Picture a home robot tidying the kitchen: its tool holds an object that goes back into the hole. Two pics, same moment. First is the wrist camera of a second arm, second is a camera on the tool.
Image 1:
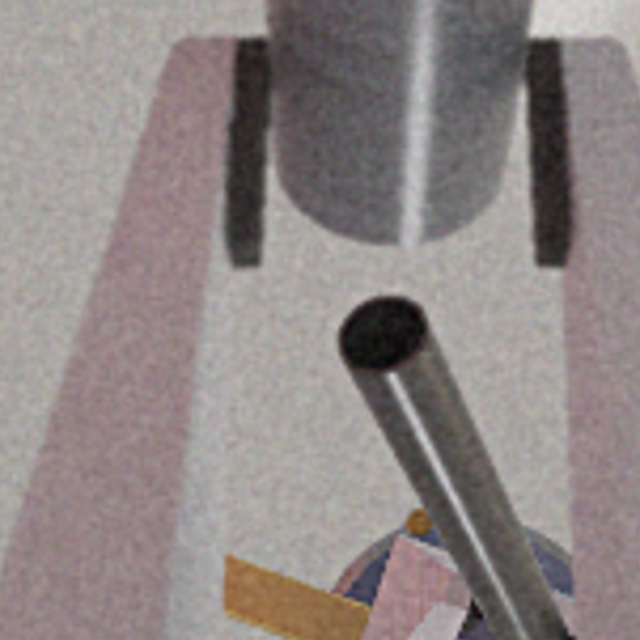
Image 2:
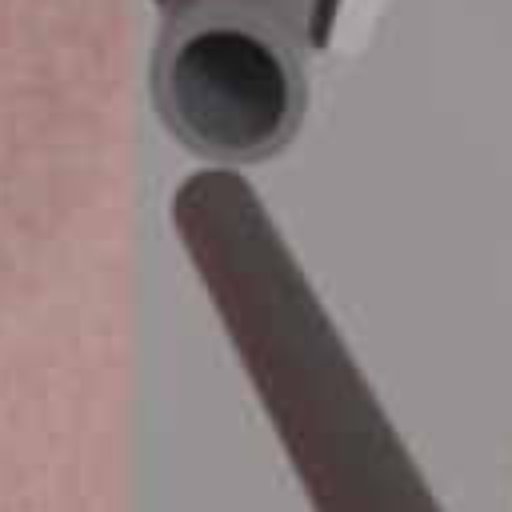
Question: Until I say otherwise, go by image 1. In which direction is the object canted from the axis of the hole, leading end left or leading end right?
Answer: Left

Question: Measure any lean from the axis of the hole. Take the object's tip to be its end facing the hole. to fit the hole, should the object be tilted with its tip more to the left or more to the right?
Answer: right

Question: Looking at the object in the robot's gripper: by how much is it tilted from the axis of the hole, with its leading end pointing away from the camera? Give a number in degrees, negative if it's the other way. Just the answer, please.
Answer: +2

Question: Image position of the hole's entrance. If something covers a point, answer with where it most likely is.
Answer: (390, 151)

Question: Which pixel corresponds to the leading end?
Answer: (382, 334)

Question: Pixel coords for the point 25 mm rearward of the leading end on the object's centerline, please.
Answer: (449, 467)

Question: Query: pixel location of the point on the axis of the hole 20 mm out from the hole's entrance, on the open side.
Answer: (382, 298)

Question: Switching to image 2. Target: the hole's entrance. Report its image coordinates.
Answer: (229, 90)

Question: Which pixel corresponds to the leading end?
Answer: (216, 211)

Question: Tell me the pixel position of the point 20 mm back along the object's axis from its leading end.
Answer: (275, 321)

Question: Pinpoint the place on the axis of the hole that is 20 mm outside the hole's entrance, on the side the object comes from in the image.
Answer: (219, 171)

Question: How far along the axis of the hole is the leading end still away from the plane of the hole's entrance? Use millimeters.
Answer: 27 mm

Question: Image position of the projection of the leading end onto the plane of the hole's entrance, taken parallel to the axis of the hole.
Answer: (230, 97)

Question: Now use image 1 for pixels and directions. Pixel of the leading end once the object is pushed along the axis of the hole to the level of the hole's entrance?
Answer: (393, 144)
